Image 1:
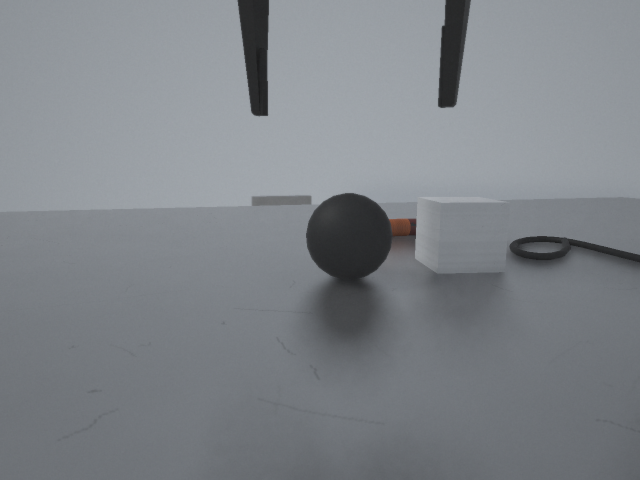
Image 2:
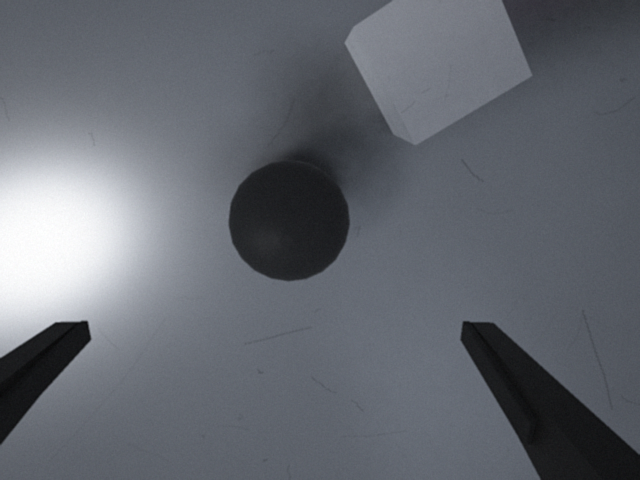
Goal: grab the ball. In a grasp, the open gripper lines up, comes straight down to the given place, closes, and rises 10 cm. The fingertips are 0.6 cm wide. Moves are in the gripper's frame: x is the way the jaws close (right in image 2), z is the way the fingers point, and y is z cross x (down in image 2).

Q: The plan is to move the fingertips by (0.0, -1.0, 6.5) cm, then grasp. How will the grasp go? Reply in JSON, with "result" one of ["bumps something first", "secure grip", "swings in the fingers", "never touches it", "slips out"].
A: {"result": "secure grip"}

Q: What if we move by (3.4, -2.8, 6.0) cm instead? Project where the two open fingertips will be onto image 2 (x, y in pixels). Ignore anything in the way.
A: (245, 183) and (504, 184)

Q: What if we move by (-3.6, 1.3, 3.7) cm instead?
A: (50, 307) and (325, 307)

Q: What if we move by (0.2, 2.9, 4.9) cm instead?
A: (170, 328) and (417, 328)

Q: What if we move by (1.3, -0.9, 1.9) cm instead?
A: (160, 269) and (485, 270)
